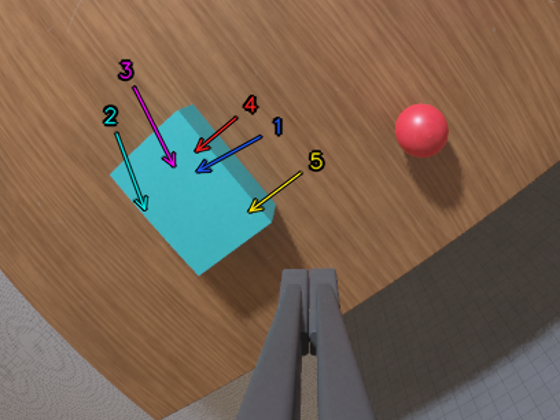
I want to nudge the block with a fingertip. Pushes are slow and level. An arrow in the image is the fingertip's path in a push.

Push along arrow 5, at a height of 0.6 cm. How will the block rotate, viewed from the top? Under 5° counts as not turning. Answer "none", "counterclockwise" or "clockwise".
clockwise

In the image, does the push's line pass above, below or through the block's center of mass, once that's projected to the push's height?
Below it

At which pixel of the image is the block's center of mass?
[194, 189]
